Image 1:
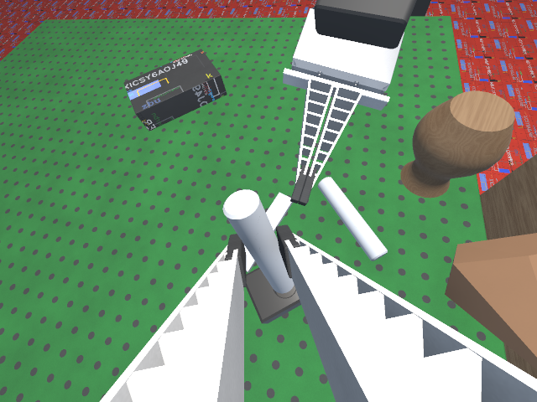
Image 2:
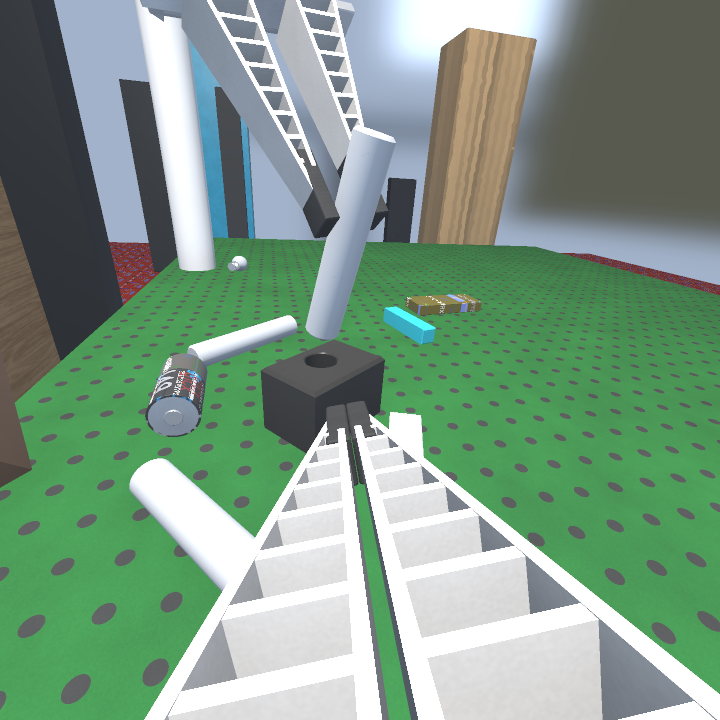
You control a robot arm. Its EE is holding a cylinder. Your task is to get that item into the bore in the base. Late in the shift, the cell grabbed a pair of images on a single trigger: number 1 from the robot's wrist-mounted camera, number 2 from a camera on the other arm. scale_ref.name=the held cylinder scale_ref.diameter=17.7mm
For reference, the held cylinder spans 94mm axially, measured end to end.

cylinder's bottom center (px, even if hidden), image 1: [283, 282]
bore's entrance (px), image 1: [284, 285]
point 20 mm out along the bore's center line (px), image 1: [282, 281]
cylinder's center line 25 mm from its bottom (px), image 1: [275, 267]
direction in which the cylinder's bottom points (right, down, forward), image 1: [0.25, 0.63, 0.73]
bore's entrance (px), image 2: [321, 359]
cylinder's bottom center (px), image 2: [321, 332]
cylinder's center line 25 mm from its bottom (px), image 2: [333, 289]
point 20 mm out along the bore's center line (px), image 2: [321, 325]
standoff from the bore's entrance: 16.3 mm
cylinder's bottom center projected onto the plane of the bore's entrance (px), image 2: [321, 359]
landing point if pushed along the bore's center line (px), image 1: [284, 285]
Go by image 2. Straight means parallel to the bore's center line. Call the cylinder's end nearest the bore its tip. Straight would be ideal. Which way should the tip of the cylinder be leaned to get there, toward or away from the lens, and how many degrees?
Toward the lens, 9.8°
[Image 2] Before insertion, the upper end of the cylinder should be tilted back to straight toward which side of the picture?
Left
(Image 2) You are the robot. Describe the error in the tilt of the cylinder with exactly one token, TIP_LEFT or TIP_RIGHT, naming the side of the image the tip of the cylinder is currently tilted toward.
TIP_LEFT
